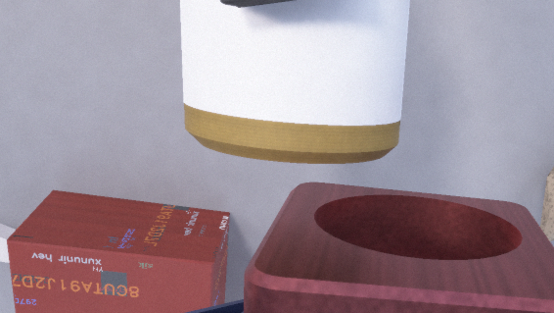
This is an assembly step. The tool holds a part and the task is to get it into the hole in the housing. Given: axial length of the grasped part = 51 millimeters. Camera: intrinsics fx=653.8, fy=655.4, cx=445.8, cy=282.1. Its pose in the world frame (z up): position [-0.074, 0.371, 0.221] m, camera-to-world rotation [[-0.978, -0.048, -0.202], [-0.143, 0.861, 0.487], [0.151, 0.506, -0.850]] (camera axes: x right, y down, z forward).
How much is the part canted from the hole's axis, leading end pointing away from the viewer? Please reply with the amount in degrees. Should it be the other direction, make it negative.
-2

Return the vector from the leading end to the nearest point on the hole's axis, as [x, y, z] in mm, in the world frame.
[-21.3, -0.5, 3.3]

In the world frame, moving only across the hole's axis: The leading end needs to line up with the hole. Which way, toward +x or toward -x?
-x

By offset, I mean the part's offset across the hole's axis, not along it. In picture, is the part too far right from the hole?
No

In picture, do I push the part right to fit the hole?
Yes

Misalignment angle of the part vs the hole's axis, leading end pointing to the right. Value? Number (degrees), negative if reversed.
1

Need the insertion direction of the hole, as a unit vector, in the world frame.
[0.00, 0.99, 0.14]

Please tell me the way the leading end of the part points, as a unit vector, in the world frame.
[-0.01, 0.99, 0.16]

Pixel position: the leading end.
(295, 145)

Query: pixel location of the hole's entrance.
(419, 223)

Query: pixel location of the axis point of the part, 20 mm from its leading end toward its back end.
(298, 14)

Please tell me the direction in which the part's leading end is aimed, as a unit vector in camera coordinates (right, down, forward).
[-0.10, 0.93, 0.34]

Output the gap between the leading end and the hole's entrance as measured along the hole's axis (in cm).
1.1 cm

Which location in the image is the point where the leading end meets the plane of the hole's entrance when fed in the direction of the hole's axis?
(293, 208)

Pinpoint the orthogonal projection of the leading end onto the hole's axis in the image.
(426, 161)
